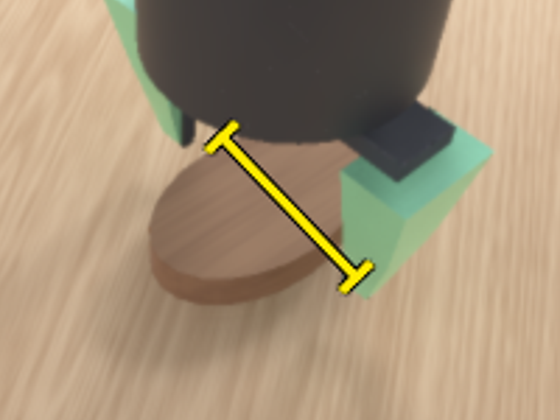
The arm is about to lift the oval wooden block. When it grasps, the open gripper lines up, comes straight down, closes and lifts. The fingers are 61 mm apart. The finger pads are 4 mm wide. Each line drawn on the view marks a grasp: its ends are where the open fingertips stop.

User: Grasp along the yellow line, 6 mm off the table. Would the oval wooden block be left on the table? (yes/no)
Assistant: no
